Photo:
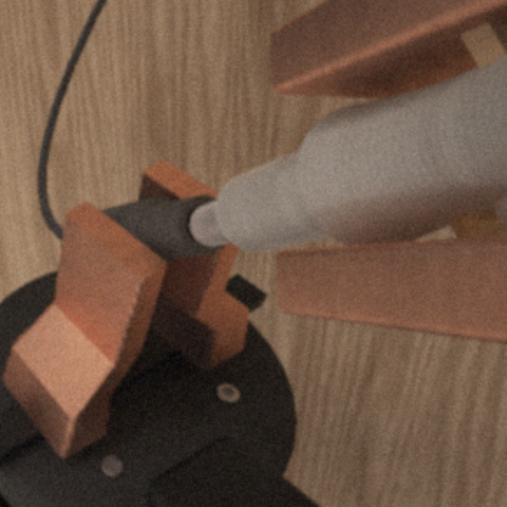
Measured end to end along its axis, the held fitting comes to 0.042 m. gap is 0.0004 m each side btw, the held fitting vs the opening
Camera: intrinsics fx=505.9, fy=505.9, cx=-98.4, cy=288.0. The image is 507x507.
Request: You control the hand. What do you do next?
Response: Tilt the held fitting's rear end 6° toward the bottom of the picture and 11° away from the viewer, pivoting on its tip. Move the held fitting 9.8 mm away from the viewer. Then slide it straight in.
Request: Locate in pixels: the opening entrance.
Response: [204, 224]
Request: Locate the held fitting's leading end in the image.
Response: [210, 225]
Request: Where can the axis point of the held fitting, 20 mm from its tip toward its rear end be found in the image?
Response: [341, 185]
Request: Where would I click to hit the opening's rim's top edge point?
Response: [202, 204]
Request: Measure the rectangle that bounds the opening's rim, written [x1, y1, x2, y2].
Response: [187, 204, 221, 244]
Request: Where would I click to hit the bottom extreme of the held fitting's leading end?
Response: [214, 246]
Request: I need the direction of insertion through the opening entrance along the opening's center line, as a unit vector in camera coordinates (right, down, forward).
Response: [-0.19, -0.01, 0.98]
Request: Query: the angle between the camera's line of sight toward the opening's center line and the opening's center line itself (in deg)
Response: 42
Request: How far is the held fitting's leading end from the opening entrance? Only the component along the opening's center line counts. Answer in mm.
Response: 11.7 mm
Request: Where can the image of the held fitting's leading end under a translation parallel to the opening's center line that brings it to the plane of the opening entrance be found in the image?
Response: [149, 234]
